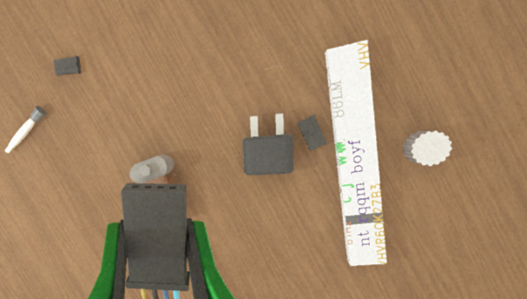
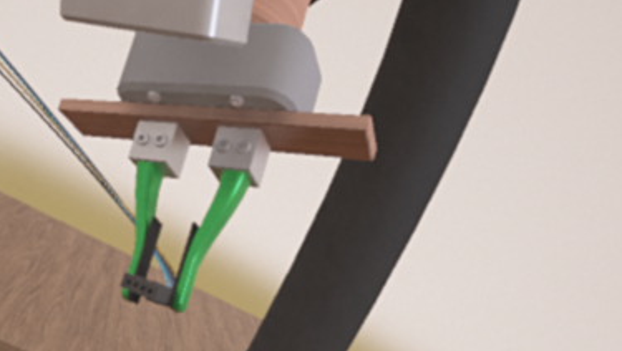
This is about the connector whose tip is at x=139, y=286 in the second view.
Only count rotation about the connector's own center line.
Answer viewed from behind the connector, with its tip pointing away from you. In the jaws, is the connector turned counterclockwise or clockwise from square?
counterclockwise
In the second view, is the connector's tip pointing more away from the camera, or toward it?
toward
